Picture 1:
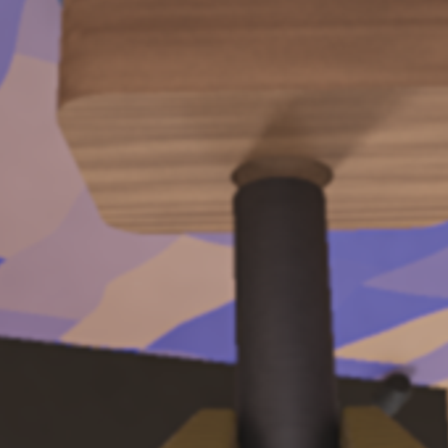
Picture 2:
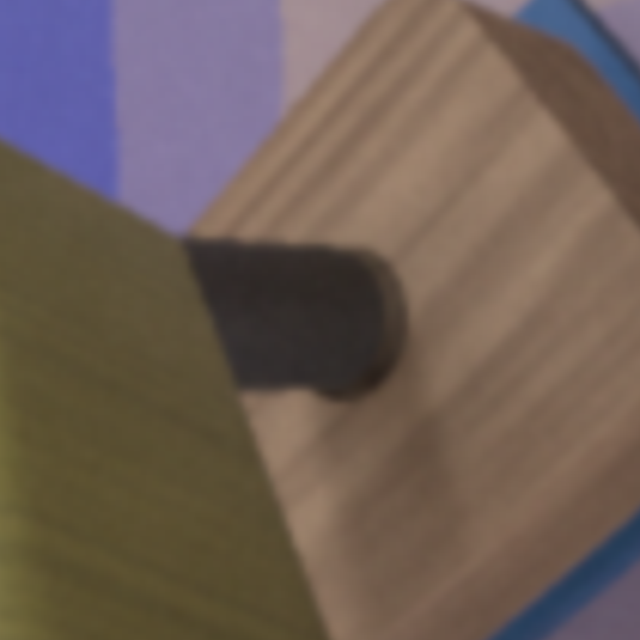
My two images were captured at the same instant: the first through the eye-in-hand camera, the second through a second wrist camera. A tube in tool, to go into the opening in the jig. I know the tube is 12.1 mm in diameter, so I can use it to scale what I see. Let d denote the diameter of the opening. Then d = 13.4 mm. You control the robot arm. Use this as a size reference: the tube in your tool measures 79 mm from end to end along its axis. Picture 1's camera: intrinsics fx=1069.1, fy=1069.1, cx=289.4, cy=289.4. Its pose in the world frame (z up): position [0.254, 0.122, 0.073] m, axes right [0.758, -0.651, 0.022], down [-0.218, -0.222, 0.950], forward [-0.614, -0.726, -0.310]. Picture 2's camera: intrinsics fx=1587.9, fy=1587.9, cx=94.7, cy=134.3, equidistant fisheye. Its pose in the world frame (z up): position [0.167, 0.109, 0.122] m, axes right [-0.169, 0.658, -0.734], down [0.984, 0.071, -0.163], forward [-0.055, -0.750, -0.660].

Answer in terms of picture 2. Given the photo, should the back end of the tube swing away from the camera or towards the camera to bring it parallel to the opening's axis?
Away
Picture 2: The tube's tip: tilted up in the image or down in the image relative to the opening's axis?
Up
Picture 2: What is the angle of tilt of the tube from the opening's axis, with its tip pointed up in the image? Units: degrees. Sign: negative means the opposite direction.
4
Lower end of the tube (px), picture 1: (279,198)
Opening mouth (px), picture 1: (282,177)
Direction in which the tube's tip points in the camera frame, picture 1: [-0.04, -0.92, 0.39]
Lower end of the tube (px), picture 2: (326,317)
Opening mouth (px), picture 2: (344,323)
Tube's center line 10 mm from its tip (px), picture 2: (249,316)
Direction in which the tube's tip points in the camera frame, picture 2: [0.71, 0.09, 0.70]
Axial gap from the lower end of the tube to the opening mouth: 3 mm
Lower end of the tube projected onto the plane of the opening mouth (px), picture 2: (348,320)
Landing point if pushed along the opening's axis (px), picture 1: (278,177)
